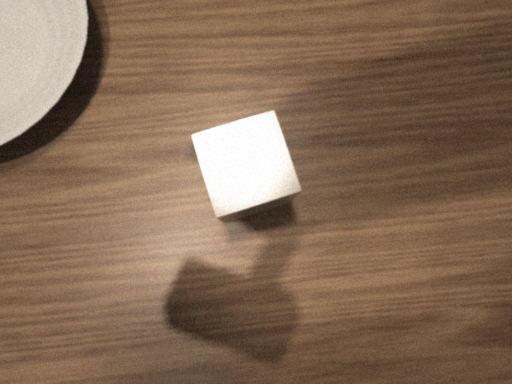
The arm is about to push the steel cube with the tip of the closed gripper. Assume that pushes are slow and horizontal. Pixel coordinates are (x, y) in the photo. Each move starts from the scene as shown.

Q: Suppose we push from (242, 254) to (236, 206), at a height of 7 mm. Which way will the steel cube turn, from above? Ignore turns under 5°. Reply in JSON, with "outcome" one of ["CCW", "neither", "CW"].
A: {"outcome": "CW"}

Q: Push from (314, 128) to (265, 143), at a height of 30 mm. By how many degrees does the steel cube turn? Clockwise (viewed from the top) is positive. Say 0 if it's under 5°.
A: -18

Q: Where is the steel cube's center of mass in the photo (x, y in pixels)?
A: (247, 172)

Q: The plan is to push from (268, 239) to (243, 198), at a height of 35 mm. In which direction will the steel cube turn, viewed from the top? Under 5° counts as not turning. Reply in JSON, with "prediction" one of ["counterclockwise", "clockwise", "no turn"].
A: {"prediction": "clockwise"}

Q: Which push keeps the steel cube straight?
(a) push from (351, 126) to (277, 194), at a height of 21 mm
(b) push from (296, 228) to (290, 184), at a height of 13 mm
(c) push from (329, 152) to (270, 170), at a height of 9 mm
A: (c)
